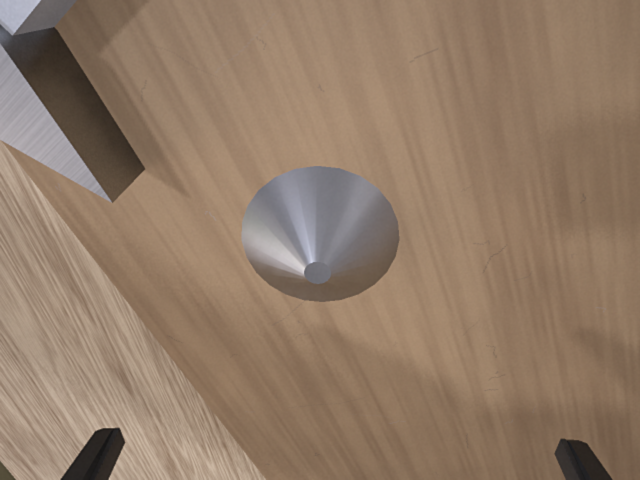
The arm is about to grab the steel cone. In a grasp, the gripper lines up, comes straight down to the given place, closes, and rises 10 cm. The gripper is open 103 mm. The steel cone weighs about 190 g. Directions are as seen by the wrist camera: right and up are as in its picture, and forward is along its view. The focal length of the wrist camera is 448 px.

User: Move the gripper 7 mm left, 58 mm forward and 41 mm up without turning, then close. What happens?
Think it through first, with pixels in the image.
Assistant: Open fingertips: (172, 256) and (452, 259)
Their height above the table: 9 mm
Way in: clear.
The fingers overlap it by 12 mm from their tips.
They meet a corner or a slope.
That's too steep for friction to hold.
Answer: It slips out of the fingers as they lift.

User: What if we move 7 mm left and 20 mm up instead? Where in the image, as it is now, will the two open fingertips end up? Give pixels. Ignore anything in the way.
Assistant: (94, 350) and (526, 358)

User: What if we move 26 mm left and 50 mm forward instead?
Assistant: (112, 373) and (404, 379)

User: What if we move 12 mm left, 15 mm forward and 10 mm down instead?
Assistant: (105, 446) and (482, 456)

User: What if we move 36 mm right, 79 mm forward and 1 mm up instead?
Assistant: (292, 350) and (543, 354)
